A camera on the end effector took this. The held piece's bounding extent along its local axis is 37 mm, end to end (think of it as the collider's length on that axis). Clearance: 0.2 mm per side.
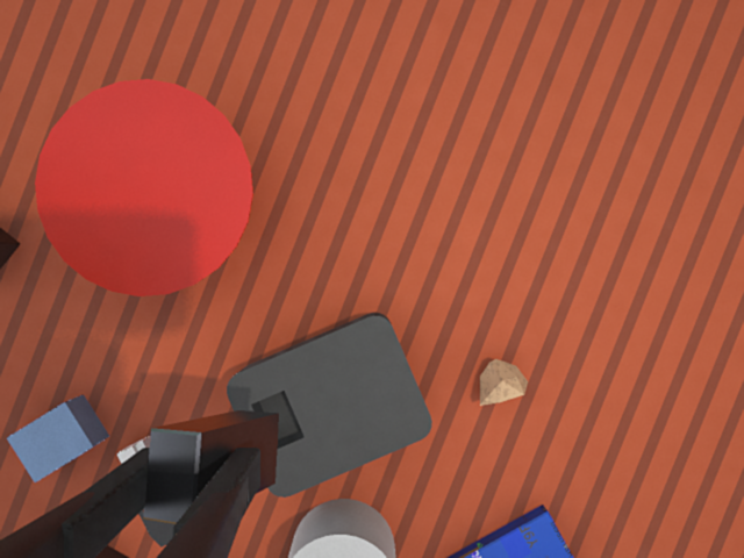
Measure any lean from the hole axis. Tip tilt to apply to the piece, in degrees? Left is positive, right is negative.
+18°
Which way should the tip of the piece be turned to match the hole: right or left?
Left
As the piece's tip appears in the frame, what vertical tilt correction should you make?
Tip tilted up
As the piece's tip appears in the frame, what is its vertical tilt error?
Tip tilted down
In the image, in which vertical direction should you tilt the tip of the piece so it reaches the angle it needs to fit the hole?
Up
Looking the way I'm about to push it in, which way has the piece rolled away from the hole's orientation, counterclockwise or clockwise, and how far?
Clockwise, 23°.
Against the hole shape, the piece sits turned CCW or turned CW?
CW
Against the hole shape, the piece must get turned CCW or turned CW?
CCW
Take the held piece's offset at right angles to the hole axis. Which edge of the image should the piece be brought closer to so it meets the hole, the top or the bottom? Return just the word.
bottom
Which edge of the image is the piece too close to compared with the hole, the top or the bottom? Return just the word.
top
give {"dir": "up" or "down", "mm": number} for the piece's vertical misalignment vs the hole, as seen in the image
{"dir": "up", "mm": 7}
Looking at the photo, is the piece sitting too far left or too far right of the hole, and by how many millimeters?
Too far right, 3 mm
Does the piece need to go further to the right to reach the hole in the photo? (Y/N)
N
